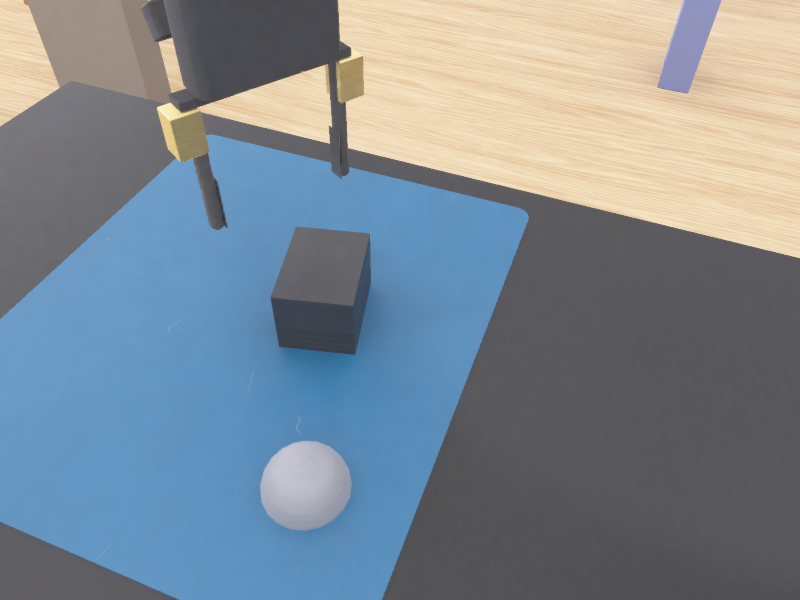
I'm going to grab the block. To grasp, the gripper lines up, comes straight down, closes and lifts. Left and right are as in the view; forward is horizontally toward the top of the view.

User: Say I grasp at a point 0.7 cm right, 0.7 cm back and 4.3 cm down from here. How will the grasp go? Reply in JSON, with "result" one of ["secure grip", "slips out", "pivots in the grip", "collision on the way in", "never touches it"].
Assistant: {"result": "never touches it"}
